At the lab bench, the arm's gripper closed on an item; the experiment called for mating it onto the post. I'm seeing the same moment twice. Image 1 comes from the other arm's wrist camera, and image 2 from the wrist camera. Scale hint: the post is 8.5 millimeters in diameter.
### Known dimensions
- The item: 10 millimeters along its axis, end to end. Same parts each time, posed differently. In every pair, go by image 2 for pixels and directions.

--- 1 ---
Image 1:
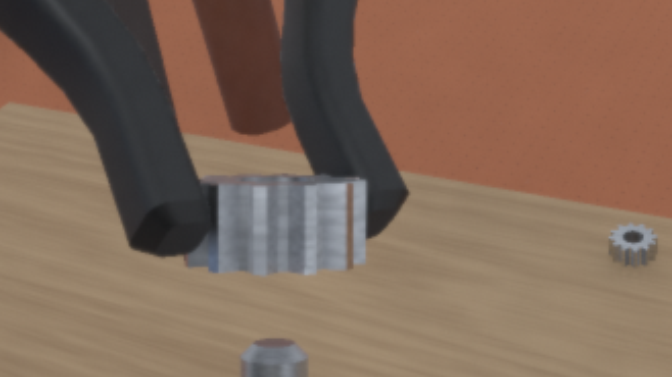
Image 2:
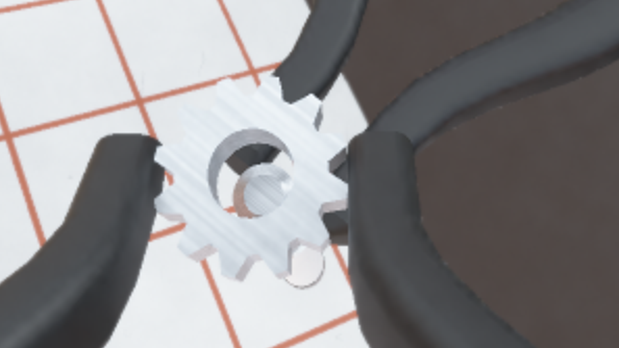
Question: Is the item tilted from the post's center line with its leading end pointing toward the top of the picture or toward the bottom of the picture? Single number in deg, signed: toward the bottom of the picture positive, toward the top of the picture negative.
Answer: 0
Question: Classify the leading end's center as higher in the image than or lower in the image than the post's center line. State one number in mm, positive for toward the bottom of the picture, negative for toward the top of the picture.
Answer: 0.0
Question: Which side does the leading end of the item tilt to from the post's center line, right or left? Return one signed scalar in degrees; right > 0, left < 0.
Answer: 0

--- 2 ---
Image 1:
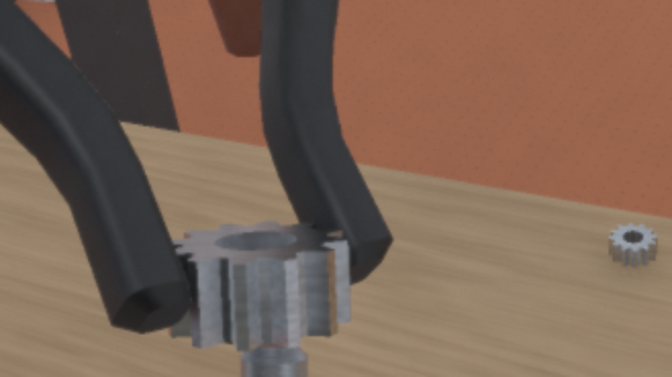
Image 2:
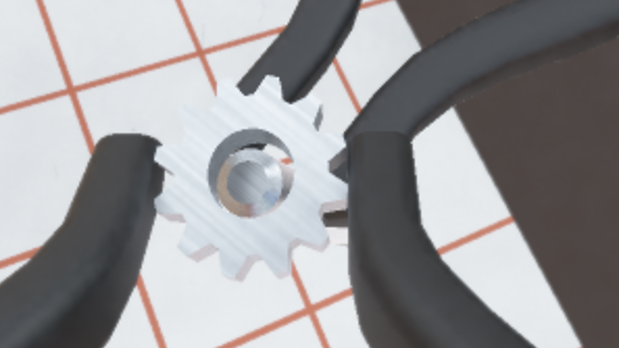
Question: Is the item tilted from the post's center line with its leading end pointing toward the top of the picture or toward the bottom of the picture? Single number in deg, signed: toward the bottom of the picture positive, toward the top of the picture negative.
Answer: 4
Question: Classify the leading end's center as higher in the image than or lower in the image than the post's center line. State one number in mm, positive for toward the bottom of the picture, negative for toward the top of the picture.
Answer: 0.5
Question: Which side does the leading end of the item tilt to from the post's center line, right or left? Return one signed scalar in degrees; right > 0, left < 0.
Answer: -5

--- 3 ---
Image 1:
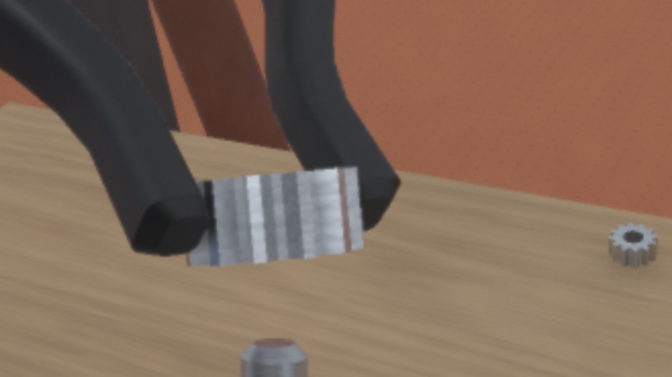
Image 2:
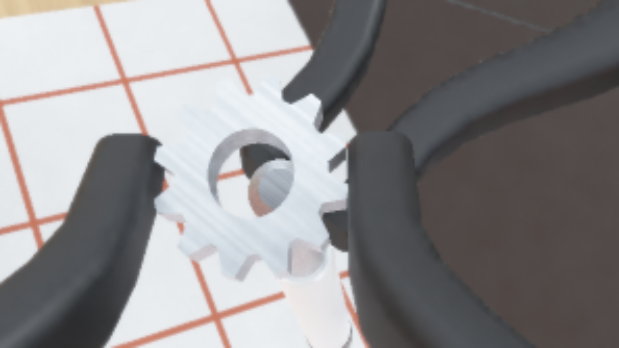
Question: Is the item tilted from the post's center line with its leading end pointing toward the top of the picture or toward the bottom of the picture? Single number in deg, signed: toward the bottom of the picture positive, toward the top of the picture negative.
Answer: -7
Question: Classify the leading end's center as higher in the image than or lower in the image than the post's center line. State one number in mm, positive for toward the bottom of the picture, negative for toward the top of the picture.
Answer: 2.2
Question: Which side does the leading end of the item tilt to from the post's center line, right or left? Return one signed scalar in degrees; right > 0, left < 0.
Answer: -2
